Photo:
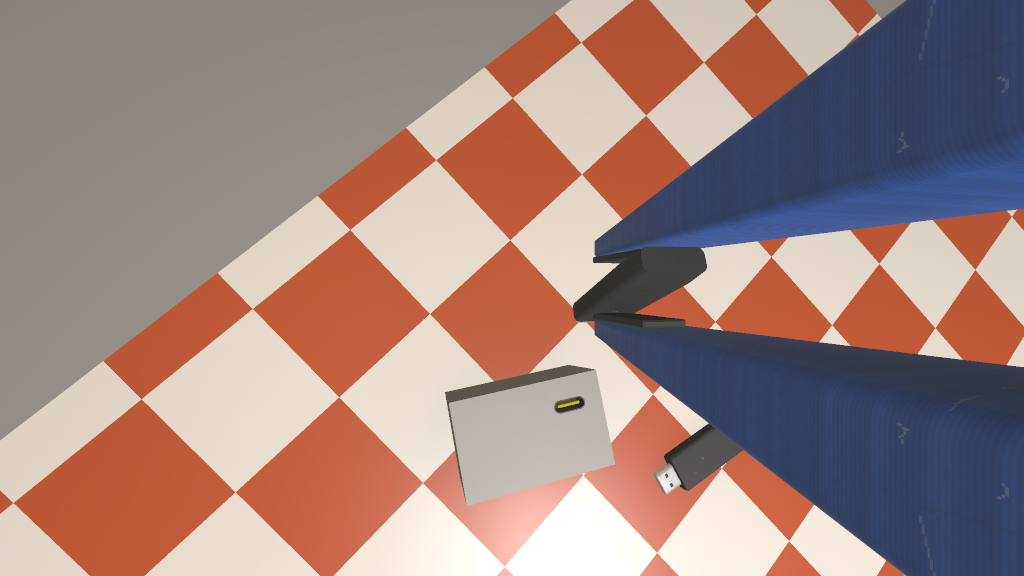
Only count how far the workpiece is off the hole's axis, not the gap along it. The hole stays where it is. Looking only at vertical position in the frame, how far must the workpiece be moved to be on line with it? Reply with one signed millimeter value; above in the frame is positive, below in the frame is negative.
-25 mm
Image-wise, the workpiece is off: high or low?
High
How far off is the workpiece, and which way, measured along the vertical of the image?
25 mm toward the top
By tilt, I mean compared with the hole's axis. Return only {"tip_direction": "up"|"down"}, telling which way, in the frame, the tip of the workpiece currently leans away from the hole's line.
{"tip_direction": "down"}
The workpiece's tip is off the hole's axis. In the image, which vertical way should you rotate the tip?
Up
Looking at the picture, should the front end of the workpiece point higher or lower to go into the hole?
higher
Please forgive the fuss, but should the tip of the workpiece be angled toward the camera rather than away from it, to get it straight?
Yes
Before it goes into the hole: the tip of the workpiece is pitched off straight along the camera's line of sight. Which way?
Away from the lens
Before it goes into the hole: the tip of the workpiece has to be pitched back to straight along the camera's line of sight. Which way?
Toward the lens
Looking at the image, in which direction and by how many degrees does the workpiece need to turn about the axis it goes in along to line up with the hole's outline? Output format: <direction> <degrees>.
counterclockwise 10
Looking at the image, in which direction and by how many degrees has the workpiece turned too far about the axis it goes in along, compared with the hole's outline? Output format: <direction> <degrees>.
clockwise 10
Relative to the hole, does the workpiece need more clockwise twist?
No.
